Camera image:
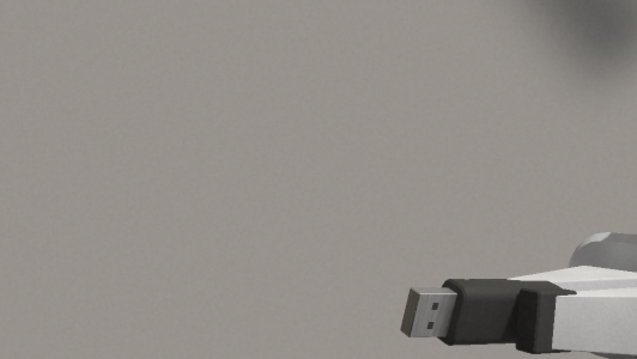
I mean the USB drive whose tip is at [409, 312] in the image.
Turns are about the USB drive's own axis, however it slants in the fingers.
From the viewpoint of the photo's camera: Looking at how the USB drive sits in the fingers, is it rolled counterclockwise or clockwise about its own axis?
Clockwise
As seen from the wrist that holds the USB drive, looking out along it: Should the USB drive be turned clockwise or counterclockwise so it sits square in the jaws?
Clockwise
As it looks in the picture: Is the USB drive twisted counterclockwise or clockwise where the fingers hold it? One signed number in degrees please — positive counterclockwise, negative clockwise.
-14
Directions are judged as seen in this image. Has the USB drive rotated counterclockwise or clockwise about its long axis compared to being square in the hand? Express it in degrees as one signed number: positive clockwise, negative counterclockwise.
14
